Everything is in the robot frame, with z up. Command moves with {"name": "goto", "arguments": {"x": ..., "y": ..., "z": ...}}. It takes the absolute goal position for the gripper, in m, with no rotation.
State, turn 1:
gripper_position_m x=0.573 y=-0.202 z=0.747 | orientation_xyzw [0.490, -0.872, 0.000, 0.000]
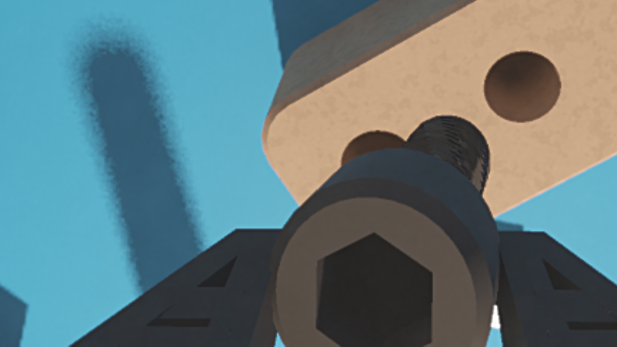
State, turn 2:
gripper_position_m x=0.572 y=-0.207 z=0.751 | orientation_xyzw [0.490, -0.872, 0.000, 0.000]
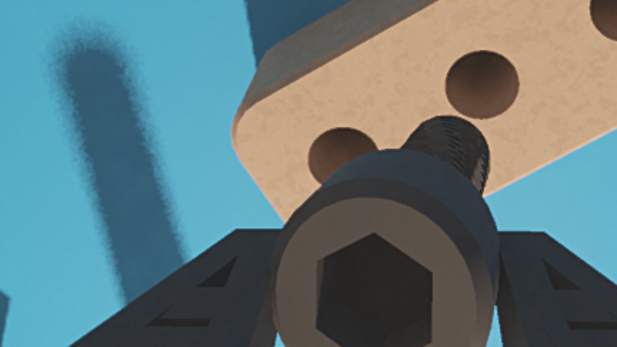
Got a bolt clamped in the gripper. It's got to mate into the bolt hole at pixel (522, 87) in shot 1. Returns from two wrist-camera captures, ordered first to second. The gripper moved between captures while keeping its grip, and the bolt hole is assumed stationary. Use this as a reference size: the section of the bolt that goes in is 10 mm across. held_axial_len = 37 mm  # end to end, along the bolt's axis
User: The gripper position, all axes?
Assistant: x=0.572 y=-0.207 z=0.751
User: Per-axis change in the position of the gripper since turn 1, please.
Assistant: x=-0.001 y=-0.005 z=0.004
